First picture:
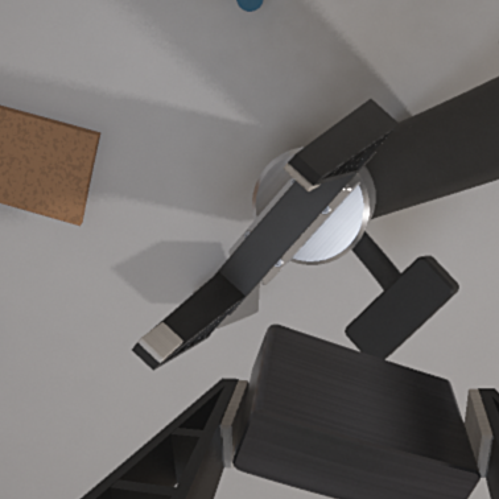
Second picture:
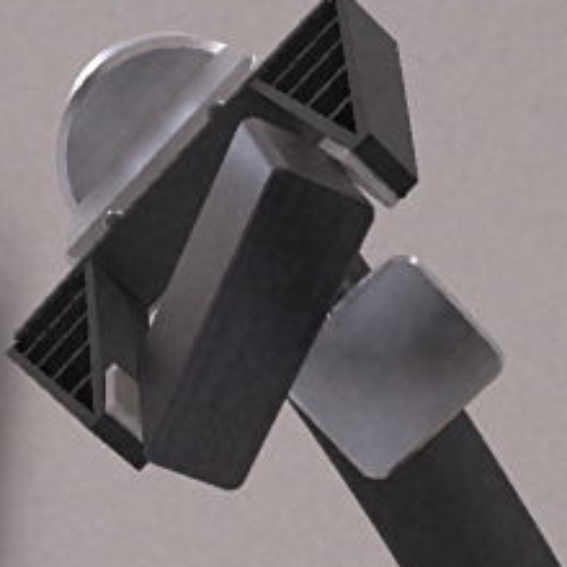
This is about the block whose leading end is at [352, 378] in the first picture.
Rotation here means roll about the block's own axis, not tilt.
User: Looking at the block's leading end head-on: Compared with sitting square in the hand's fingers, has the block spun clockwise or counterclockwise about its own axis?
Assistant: counterclockwise
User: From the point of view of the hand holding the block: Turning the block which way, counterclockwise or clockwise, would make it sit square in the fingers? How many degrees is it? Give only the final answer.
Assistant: counterclockwise, 20°
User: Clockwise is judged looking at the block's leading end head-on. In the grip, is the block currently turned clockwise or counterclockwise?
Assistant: counterclockwise
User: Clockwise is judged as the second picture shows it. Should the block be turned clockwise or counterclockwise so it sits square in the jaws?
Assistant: clockwise
